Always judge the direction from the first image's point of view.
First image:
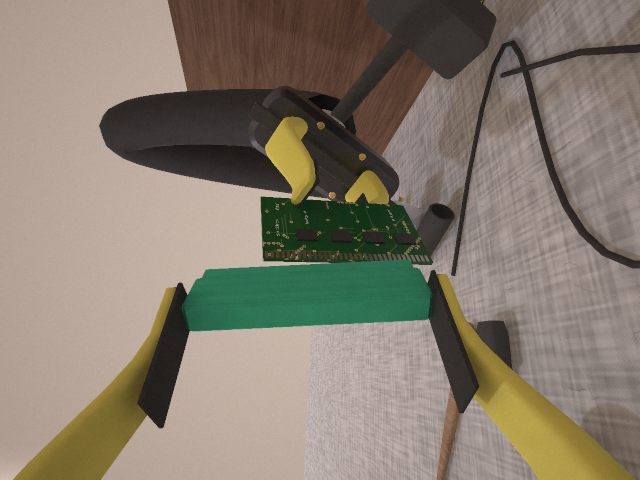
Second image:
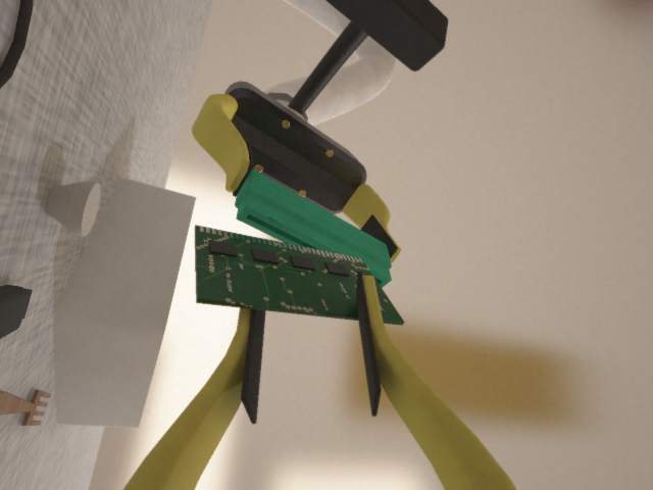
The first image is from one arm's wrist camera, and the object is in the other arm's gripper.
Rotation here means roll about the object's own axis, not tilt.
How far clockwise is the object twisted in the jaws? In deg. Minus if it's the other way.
-26
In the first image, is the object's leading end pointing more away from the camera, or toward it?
Toward
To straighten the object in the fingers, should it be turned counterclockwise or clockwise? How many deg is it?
Clockwise, 26°
